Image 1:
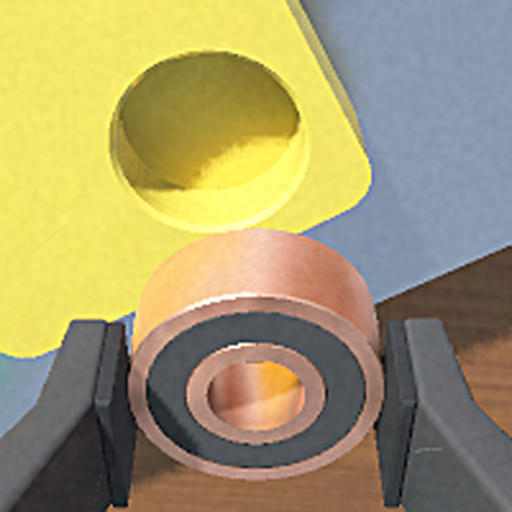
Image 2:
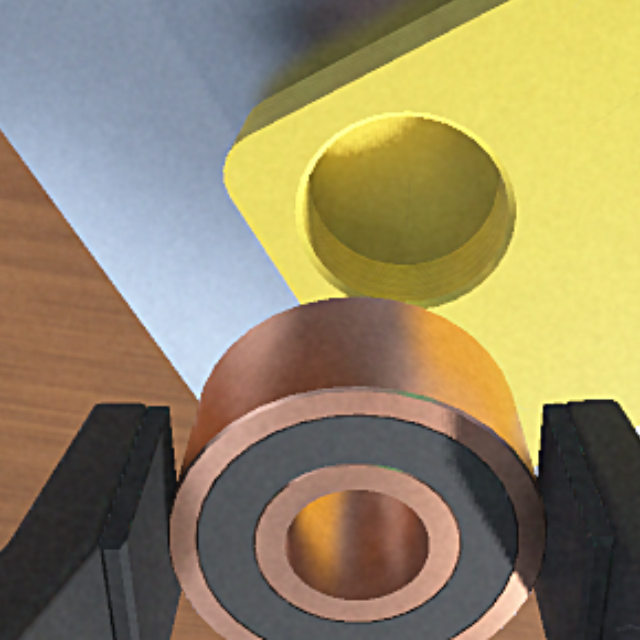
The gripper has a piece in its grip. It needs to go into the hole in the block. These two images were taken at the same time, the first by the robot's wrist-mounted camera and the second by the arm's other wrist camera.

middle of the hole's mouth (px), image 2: (404, 215)
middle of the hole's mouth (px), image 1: (210, 148)
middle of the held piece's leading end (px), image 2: (356, 436)
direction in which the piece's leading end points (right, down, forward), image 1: [0.00, -0.69, 0.72]
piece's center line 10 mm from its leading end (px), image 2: (357, 506)

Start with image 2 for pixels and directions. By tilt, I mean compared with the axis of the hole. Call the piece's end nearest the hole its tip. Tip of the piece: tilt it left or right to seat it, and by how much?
Right by 2°

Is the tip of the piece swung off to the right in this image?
No.
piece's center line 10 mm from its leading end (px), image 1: (255, 373)
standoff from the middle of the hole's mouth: 55 mm
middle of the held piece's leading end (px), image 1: (255, 328)
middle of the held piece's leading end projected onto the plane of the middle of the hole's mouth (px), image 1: (243, 147)
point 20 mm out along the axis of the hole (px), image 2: (407, 274)
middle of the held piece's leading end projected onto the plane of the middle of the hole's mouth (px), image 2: (368, 215)
